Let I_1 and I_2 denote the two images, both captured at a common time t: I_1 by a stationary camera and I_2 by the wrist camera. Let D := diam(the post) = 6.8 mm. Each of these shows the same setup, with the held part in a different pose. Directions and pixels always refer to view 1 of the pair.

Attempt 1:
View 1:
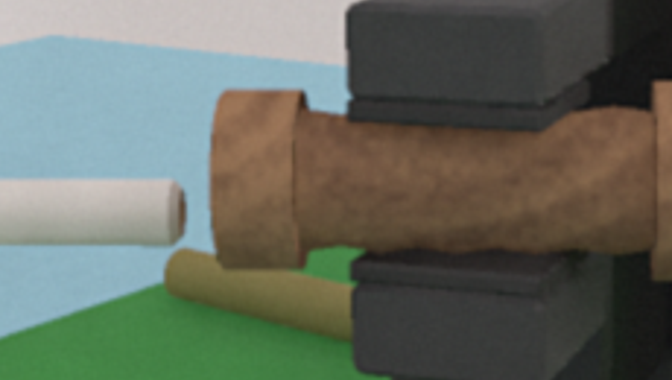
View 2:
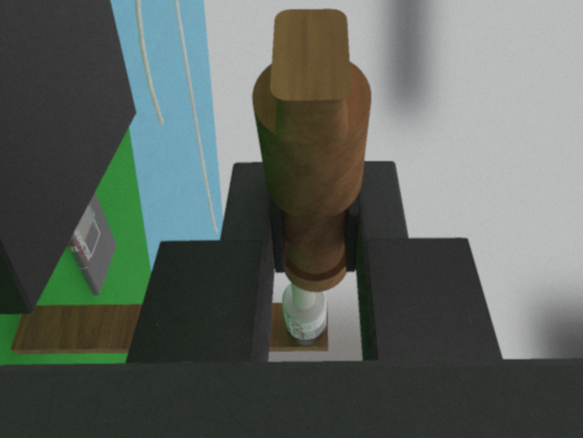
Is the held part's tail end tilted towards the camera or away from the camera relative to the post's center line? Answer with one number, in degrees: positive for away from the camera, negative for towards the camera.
0
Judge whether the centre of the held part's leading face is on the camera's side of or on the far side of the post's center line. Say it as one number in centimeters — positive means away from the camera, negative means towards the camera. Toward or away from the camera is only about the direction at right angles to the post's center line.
-0.21
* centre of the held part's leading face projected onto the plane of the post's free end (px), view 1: [178, 179]
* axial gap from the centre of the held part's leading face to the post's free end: 0.45 cm

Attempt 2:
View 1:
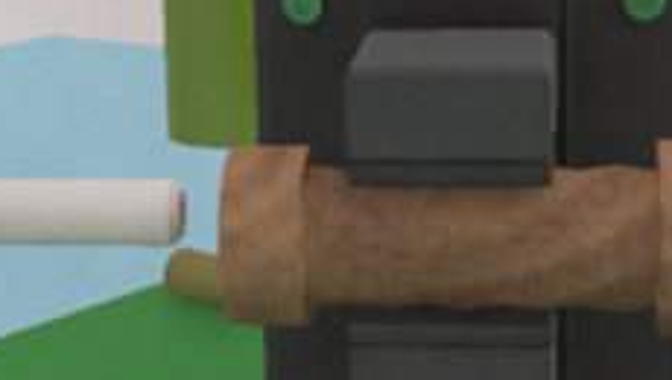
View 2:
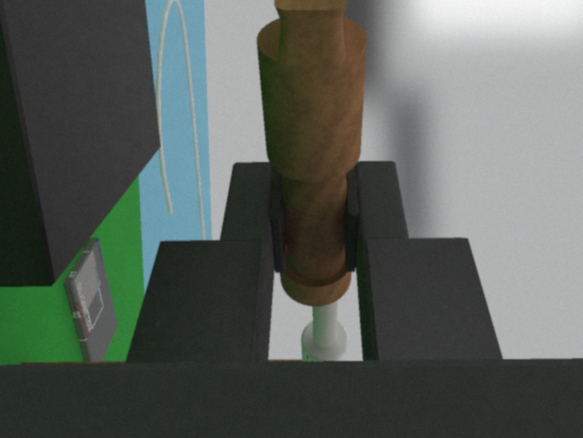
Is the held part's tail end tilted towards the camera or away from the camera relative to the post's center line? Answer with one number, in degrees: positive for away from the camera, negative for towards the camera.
0
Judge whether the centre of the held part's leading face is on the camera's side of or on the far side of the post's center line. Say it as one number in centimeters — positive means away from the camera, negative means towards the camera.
0.06
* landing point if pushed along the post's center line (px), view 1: [183, 235]
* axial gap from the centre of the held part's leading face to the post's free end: 0.50 cm

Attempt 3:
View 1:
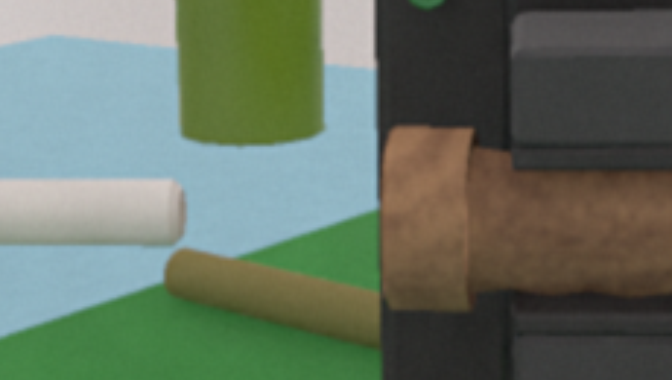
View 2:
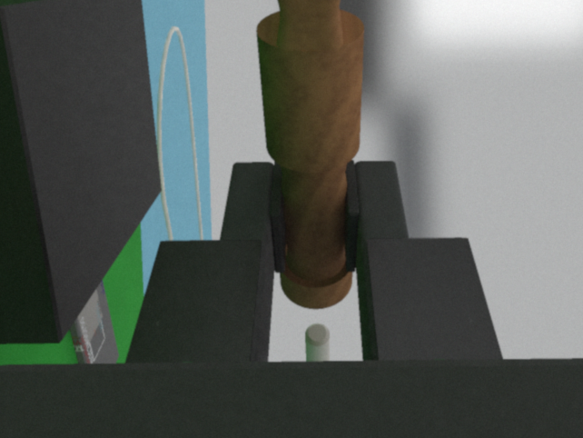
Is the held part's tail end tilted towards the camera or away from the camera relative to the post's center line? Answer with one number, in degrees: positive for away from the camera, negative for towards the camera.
-3
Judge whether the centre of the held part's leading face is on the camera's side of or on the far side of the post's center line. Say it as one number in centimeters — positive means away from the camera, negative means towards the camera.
-0.15
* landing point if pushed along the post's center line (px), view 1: [179, 217]
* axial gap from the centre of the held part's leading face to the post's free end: 2.16 cm

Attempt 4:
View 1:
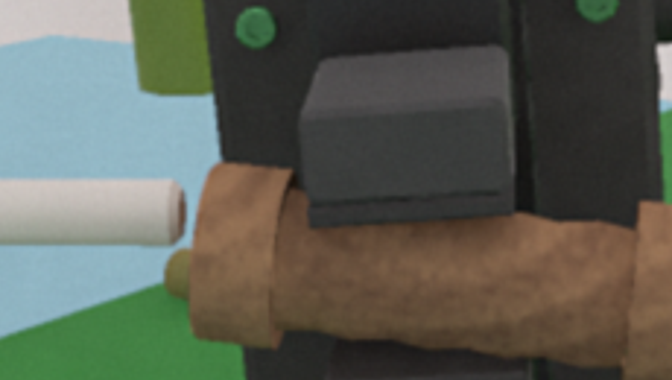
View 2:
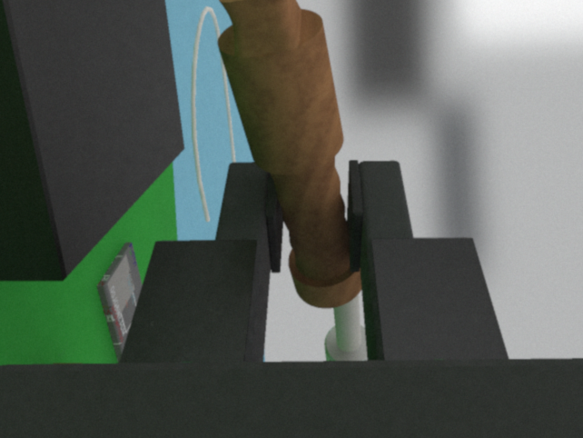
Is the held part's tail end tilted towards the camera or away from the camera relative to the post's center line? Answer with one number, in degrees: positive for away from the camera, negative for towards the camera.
0
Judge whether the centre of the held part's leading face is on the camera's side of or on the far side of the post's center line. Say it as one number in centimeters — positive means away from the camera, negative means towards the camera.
-0.02
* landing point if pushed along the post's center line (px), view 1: [181, 250]
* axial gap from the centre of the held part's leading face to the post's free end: 0.25 cm

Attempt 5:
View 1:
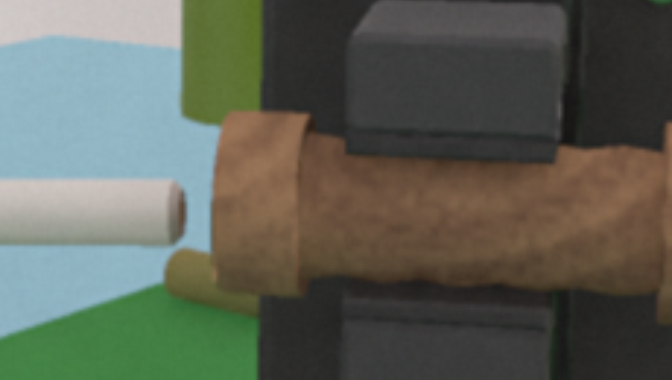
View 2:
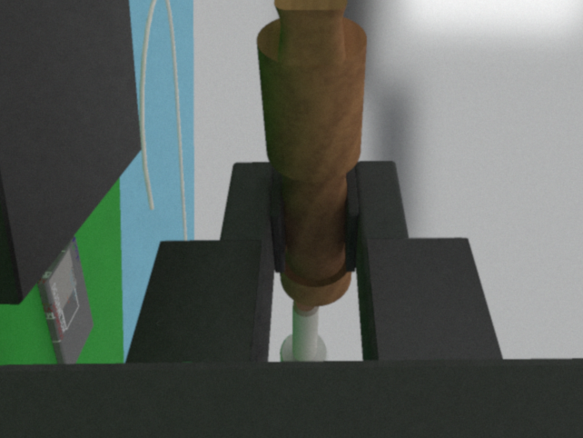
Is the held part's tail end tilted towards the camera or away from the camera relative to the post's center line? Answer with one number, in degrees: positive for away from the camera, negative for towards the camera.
0
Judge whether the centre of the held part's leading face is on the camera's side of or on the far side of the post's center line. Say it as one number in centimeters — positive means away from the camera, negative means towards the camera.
-0.49
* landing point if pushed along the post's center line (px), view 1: [173, 201]
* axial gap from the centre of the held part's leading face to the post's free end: 0.53 cm

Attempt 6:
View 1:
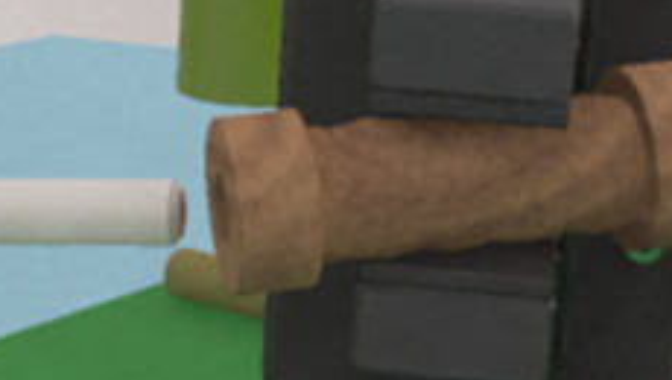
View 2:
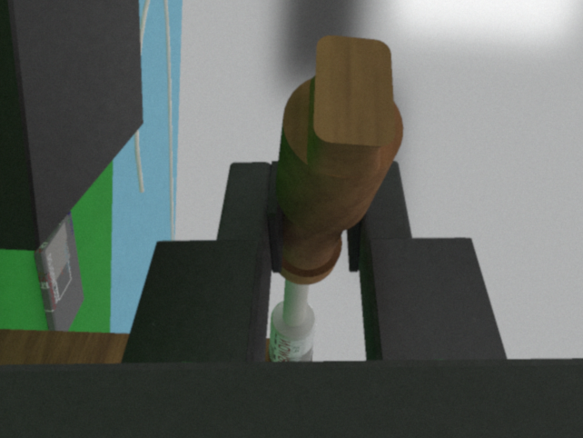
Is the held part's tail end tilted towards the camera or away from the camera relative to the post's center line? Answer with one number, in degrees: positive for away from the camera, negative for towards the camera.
19
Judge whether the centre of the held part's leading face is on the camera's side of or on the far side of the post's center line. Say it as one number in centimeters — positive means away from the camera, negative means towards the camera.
-0.26
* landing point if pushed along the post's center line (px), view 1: [178, 206]
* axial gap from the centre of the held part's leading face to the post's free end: 0.45 cm
